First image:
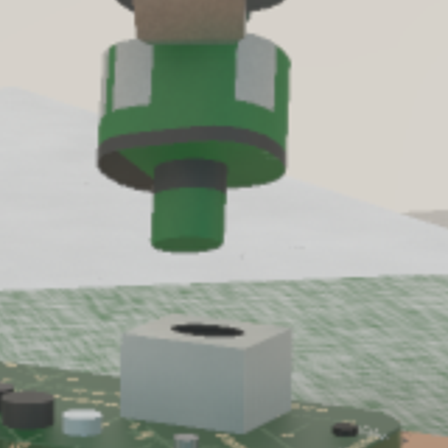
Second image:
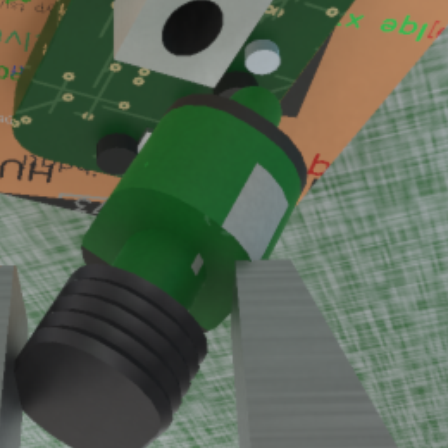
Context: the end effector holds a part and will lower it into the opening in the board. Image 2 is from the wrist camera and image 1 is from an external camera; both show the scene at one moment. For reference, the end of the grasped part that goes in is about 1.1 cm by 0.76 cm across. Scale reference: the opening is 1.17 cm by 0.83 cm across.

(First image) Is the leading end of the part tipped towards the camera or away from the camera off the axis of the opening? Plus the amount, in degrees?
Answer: Towards, 28°

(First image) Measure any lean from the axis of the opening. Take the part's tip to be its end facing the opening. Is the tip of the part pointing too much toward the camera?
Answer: Yes

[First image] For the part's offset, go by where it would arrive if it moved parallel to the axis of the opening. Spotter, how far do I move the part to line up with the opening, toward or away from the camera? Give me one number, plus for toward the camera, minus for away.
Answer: -7.6 mm

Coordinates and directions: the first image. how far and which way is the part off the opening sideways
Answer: 3.2 mm left

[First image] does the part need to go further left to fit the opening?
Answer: no

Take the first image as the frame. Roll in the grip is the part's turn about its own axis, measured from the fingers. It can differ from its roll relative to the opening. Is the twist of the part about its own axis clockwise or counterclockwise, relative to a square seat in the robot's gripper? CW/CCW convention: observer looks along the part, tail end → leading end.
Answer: Clockwise

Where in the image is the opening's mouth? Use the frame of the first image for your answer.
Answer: [207, 330]

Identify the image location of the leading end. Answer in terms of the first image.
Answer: [187, 245]

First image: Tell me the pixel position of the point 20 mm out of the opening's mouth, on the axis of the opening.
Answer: [210, 195]

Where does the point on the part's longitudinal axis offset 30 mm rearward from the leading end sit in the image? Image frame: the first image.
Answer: [197, 47]

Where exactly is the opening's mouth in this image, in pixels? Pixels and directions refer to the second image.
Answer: [192, 28]

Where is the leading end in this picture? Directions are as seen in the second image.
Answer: [254, 111]

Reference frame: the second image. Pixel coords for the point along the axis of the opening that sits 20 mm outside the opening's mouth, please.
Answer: [200, 132]

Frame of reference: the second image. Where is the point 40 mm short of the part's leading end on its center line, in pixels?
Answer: [116, 345]

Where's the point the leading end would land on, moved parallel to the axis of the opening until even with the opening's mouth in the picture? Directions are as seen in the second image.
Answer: [244, 41]

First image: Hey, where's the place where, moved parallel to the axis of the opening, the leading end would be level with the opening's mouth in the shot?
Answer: [185, 341]

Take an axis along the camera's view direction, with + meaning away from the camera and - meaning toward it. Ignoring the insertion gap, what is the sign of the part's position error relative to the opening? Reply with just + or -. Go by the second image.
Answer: +

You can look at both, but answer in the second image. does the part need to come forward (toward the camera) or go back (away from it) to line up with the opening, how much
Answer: forward, 3.7 mm
